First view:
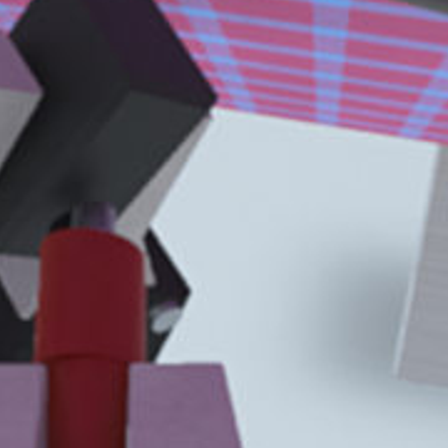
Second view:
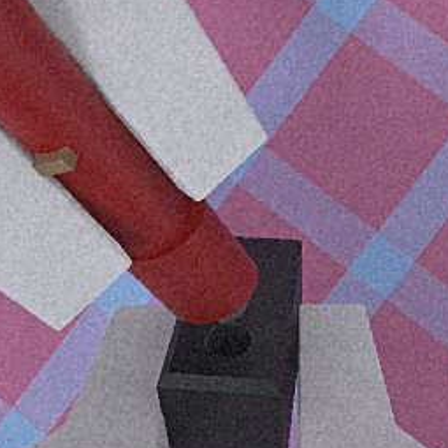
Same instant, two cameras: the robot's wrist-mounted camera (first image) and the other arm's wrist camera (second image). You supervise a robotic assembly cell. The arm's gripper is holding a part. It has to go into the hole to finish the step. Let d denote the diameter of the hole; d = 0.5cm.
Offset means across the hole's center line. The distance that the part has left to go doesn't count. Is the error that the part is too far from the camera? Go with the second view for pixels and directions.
Yes
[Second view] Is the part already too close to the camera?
No
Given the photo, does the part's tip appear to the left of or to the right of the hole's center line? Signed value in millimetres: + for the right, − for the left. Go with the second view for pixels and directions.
0.4
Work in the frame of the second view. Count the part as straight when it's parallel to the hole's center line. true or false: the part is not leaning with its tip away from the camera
false
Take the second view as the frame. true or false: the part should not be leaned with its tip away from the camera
true
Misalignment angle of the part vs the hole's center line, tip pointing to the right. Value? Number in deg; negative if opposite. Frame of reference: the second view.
21
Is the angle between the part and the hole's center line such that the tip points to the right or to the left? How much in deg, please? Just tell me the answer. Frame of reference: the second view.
right, 21°
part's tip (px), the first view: [94, 212]
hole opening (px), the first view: [71, 226]
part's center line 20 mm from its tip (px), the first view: [89, 396]
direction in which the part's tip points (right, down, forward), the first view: [0.00, -0.87, 0.49]
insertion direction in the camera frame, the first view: [-0.42, -0.77, 0.48]
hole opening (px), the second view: [229, 339]
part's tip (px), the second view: [229, 305]
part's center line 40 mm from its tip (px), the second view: [5, 57]
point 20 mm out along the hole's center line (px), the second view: [214, 192]
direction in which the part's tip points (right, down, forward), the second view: [0.36, 0.51, 0.78]
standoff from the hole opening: 1.5 mm
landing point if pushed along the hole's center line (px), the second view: [230, 315]
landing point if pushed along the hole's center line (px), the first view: [88, 201]
